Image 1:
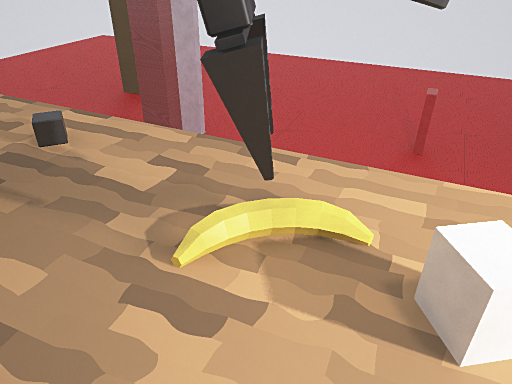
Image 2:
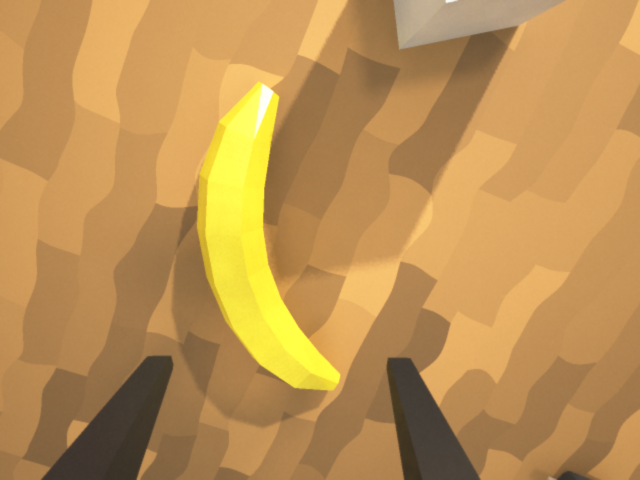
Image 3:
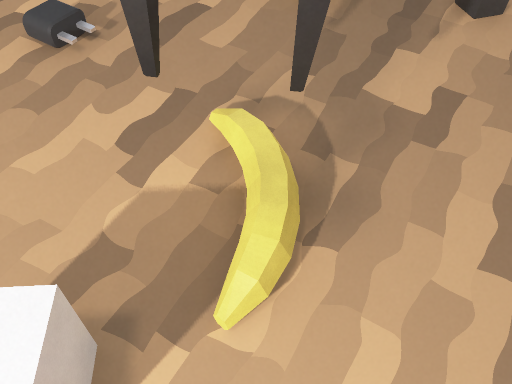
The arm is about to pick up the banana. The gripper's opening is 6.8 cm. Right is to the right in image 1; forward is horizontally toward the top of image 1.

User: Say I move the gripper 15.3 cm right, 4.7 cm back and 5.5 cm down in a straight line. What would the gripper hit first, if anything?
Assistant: The block
